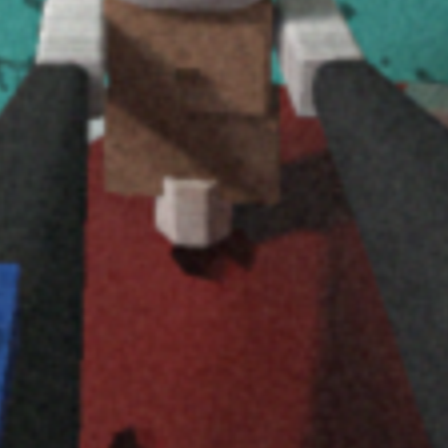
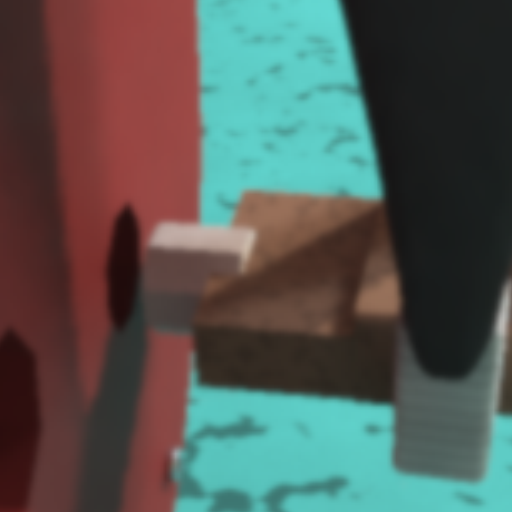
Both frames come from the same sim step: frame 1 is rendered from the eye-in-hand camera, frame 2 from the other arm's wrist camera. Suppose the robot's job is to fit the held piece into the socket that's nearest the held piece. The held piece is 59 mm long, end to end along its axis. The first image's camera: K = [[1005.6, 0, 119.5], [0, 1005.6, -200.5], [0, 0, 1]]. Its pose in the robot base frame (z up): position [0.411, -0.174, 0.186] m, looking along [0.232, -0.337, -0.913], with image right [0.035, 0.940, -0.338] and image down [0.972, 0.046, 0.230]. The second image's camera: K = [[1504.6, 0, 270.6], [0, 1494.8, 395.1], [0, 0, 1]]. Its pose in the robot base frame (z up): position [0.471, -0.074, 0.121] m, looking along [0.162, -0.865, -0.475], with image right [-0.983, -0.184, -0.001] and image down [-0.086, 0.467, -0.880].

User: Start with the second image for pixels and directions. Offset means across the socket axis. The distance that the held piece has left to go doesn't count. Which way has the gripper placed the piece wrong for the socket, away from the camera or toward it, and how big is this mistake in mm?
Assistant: Away from the camera, 4.5 mm.
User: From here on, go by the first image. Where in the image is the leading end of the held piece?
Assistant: [194, 222]
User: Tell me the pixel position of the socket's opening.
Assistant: [214, 251]
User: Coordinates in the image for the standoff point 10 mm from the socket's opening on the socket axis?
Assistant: [213, 191]
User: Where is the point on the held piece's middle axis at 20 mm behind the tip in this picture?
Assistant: [191, 103]
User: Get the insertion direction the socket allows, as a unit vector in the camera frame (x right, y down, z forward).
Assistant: [0.04, 0.97, 0.23]
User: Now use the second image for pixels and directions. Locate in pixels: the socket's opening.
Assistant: [124, 267]
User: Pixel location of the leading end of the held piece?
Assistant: [155, 278]
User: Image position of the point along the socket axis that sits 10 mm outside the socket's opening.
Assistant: [221, 275]
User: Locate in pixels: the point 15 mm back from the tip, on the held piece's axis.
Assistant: [299, 289]
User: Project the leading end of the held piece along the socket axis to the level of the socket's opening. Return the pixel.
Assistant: [135, 276]
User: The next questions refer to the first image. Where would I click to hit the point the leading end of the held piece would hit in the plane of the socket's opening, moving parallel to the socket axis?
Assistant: [194, 235]
